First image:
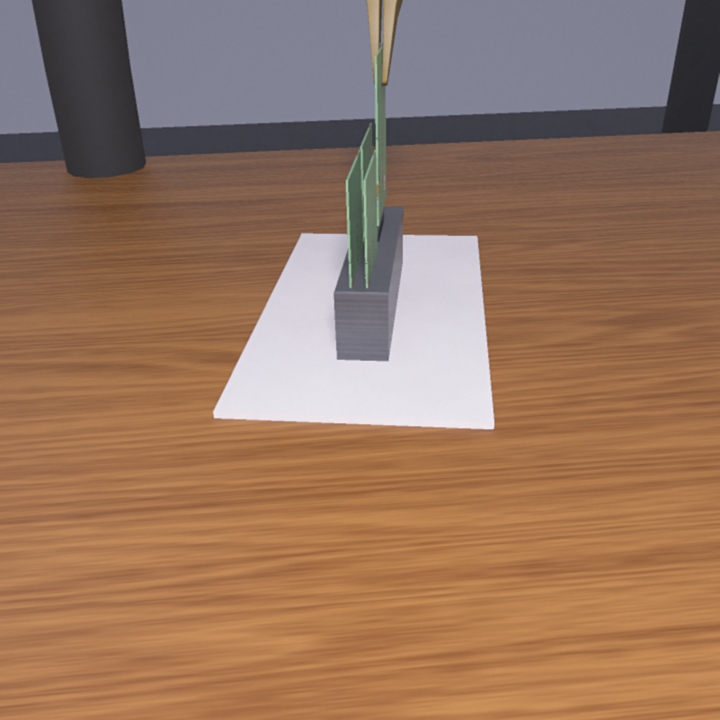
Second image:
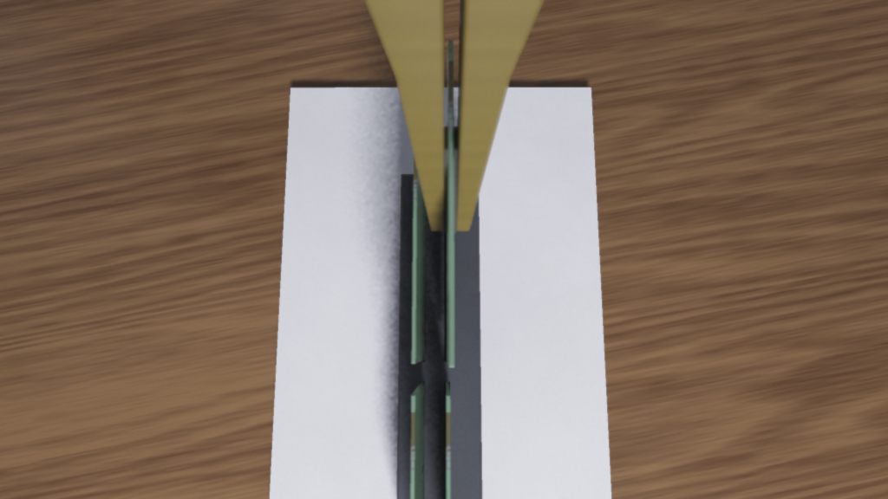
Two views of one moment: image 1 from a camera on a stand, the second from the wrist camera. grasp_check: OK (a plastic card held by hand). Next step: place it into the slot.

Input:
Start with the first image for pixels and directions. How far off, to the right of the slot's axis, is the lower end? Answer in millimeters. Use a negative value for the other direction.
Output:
+0.2
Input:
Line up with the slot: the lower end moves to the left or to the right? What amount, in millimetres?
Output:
Left, 0.2 mm
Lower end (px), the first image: [382, 210]
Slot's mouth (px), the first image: [381, 224]
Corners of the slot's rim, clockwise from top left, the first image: [383, 209], [386, 209], [379, 241], [376, 241]
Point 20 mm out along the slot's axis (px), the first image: [381, 190]
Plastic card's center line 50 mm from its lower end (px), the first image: [381, 120]
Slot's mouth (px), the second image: [447, 275]
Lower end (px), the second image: [448, 271]
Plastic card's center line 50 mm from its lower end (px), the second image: [449, 239]
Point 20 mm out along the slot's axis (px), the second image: [447, 265]
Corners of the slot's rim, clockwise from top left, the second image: [444, 195], [449, 195], [449, 359], [444, 359]
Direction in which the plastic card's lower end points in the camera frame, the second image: [0.00, 0.18, 0.98]
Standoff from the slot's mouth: 8.6 mm
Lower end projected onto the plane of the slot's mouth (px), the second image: [447, 275]
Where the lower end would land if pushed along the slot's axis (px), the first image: [382, 224]
